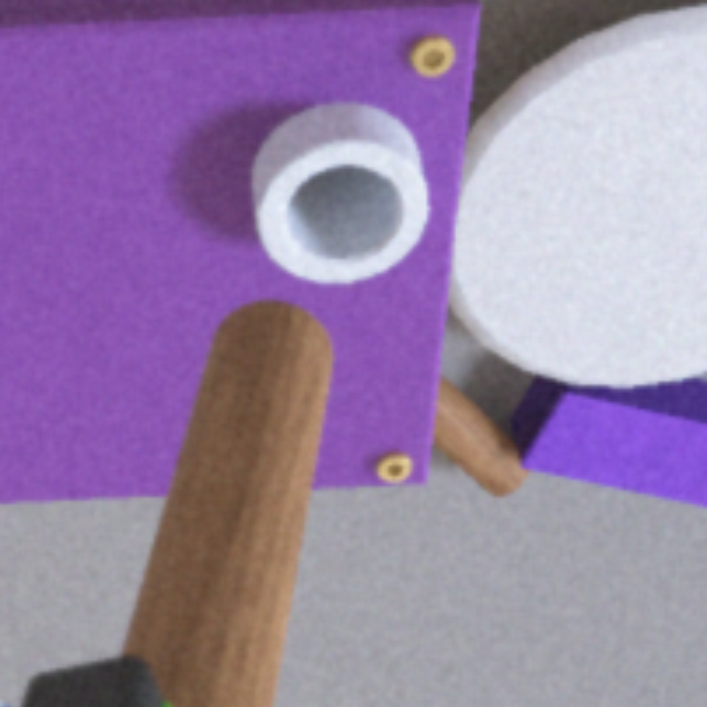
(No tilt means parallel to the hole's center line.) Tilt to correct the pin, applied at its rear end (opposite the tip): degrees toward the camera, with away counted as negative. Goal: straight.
-15°

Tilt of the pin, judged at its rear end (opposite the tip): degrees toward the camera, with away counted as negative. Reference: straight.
15°

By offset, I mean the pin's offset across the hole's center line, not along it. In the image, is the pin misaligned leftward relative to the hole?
Yes

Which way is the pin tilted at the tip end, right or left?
Right

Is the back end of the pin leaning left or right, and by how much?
Left, 9°

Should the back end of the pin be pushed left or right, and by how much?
Right, 9°

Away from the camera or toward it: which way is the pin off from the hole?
toward
